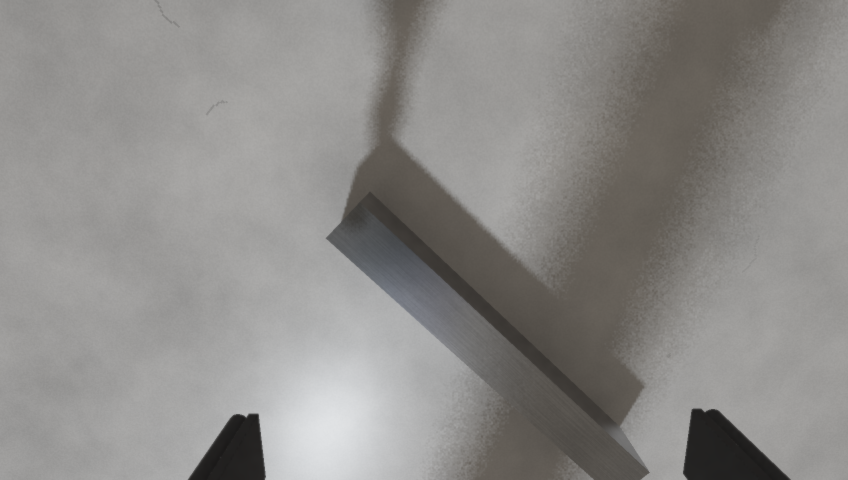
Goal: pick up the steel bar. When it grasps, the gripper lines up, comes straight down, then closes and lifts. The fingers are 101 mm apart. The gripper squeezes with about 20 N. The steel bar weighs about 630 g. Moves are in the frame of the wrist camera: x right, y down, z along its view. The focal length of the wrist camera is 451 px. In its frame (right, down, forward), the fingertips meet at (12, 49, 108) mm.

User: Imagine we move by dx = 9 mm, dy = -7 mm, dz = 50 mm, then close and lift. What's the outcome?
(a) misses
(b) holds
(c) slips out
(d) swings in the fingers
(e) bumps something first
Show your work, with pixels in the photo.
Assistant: Open fingertips: (338, 360) and (627, 356)
Their height above the table: 39 mm
Way in: clear.
Between the pads: nothing. They close 11 mm short of it.
Answer: a
